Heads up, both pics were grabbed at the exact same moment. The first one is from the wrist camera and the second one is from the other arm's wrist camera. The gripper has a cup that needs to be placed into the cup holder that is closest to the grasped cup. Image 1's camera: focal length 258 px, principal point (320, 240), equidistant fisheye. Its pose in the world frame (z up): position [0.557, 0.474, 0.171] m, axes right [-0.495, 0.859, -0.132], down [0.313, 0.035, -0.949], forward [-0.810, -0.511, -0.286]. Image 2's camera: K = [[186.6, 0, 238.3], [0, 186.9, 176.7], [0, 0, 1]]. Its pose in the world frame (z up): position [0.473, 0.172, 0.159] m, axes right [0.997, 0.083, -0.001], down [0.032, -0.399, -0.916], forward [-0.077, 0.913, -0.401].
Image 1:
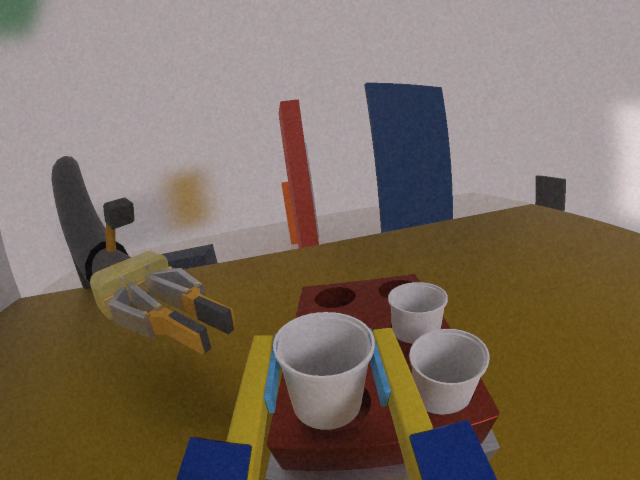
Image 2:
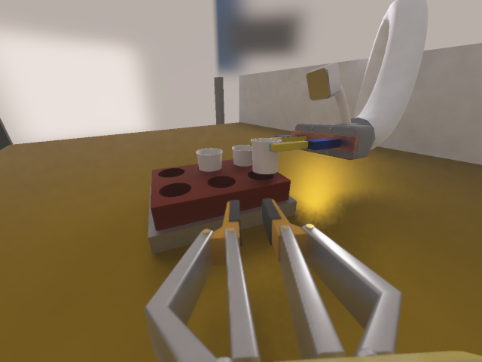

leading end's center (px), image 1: (326, 401)
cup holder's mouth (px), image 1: (335, 402)
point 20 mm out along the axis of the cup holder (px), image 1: (331, 379)
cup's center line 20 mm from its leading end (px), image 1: (325, 377)
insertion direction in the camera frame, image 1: [0.13, 0.95, 0.29]
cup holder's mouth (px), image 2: (260, 174)
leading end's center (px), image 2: (264, 170)
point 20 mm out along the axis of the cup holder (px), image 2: (261, 161)
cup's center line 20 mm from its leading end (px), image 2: (265, 156)
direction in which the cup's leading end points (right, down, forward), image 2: [0.01, 0.95, 0.31]
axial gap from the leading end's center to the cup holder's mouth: 7.3 mm
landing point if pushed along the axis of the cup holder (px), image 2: (264, 175)
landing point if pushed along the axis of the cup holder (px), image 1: (328, 409)
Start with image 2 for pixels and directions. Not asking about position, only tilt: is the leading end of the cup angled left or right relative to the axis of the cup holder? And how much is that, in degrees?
1 degree right
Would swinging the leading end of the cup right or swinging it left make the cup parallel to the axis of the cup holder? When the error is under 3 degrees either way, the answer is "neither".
neither
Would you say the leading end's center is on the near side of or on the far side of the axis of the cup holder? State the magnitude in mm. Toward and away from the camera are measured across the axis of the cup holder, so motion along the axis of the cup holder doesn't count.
1.0 mm to the near side
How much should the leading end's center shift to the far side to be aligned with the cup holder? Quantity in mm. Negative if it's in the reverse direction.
1.0
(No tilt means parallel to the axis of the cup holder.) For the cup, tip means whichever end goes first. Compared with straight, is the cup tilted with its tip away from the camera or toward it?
It's tilted with its tip toward the camera.
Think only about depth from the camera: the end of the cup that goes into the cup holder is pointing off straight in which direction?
Toward the camera
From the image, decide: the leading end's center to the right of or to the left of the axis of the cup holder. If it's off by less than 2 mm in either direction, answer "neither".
right
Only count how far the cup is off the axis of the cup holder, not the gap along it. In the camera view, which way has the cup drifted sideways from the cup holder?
To the right
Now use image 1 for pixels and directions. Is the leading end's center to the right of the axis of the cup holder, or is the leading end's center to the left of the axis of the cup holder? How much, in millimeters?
4.4 mm left
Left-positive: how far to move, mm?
-4.4 mm
